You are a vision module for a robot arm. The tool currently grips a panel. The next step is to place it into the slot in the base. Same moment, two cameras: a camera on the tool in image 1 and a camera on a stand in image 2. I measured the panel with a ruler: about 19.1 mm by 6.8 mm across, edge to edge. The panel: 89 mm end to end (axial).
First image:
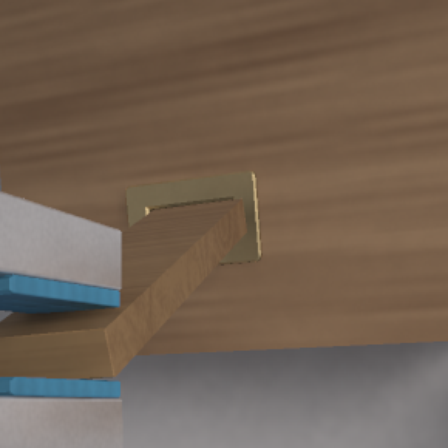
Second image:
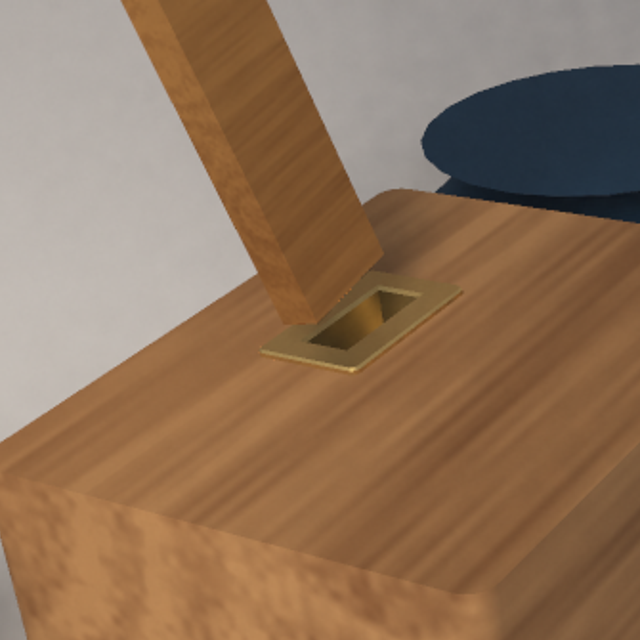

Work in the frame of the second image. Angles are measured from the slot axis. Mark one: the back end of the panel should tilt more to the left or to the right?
right

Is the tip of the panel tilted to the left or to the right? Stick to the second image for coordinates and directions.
The tip is tilted to the right.

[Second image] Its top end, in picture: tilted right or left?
left

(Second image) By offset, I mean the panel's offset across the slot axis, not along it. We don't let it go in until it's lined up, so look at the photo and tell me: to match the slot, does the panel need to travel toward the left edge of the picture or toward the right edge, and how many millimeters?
Toward the right edge, 3.6 mm

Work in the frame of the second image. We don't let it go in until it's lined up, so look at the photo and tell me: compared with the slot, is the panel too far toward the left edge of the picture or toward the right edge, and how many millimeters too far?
Toward the left edge, 3.6 mm

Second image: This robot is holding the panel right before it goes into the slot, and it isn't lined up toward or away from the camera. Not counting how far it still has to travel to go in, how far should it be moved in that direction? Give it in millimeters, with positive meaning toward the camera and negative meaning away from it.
-4.5 mm
